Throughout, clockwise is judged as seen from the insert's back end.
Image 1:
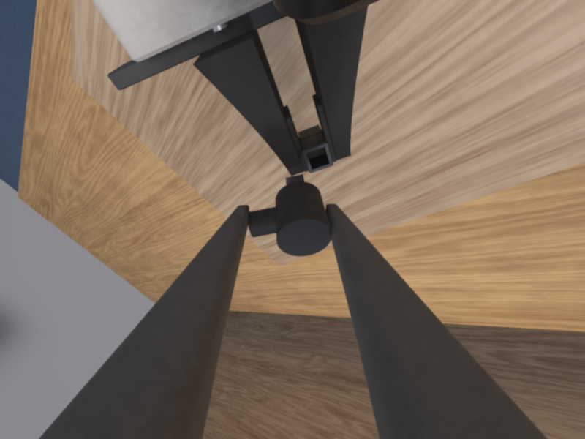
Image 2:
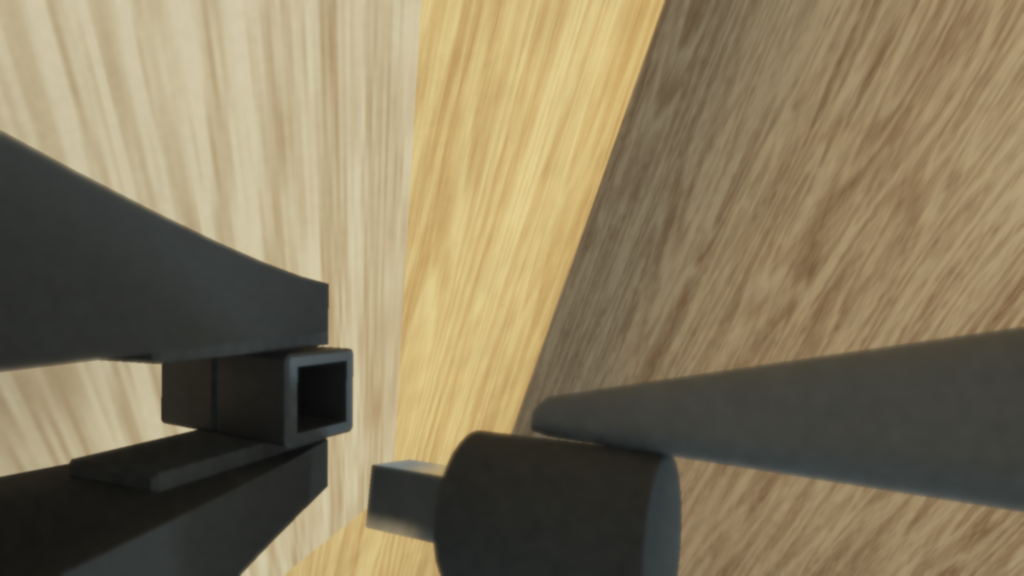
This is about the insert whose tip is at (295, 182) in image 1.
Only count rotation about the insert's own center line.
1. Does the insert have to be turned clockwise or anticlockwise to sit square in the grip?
Clockwise
